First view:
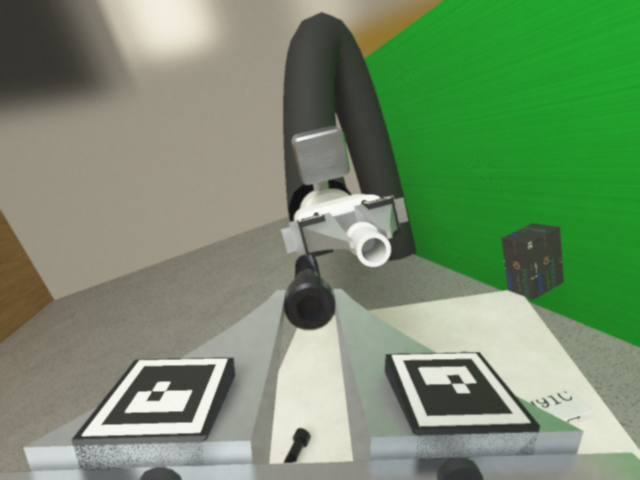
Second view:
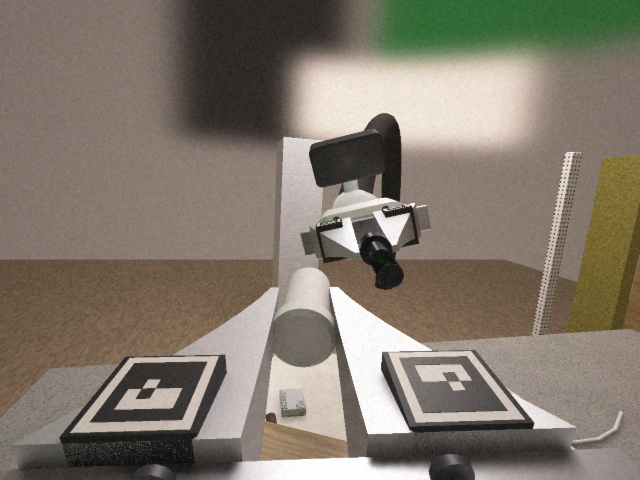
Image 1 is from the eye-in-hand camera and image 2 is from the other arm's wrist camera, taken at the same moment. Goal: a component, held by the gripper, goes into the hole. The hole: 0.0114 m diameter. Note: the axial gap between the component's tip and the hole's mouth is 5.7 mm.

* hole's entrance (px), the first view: (373, 250)
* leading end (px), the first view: (306, 264)
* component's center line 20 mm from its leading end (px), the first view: (307, 280)
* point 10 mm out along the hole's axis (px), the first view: (378, 254)
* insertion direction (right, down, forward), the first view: [-0.03, -0.17, 0.99]
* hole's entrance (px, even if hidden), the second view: (309, 287)
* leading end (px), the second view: (391, 276)
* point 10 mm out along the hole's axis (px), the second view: (310, 276)
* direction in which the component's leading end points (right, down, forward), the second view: [-0.01, 0.24, -0.97]
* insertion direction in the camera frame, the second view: [-0.03, 0.29, -0.96]
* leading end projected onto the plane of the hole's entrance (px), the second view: (394, 282)
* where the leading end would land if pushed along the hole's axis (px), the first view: (306, 261)
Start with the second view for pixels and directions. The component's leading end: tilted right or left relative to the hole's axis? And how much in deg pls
2 degrees right
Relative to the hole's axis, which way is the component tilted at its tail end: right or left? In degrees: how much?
2 degrees left
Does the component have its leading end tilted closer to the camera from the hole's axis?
yes
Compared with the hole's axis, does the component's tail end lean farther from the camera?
yes
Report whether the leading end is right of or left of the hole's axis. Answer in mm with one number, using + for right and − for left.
30.4
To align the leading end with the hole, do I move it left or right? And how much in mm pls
30.4 mm left
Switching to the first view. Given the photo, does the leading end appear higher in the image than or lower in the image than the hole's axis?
lower
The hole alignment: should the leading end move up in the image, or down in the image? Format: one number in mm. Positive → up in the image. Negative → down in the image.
5.1
